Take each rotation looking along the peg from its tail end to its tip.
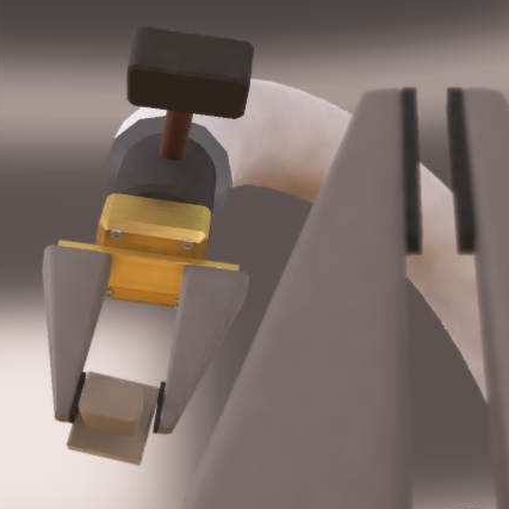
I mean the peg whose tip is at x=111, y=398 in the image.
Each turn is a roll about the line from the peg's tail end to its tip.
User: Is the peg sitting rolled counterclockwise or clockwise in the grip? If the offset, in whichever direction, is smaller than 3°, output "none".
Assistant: Counterclockwise
